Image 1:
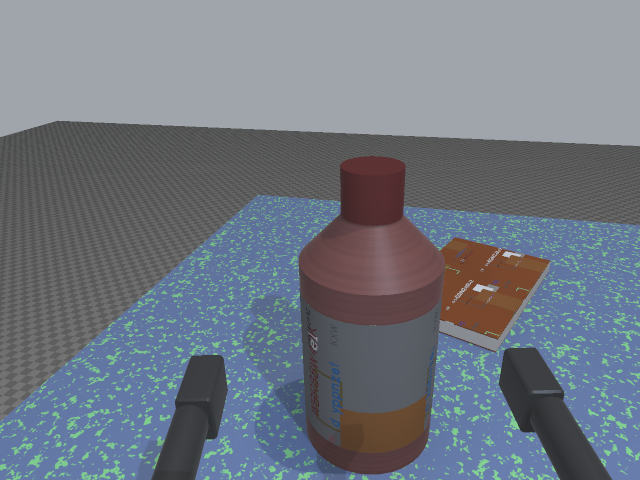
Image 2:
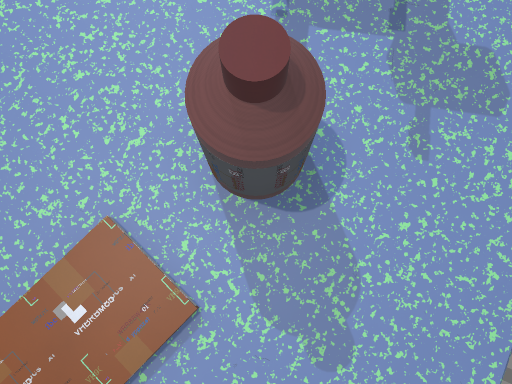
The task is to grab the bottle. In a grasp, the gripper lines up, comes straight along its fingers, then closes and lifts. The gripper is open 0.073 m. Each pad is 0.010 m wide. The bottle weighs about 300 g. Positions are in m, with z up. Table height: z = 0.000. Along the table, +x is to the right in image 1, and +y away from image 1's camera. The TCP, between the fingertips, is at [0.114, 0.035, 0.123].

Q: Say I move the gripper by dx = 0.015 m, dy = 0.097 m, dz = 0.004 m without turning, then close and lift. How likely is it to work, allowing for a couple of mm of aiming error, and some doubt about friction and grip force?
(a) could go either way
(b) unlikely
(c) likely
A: a
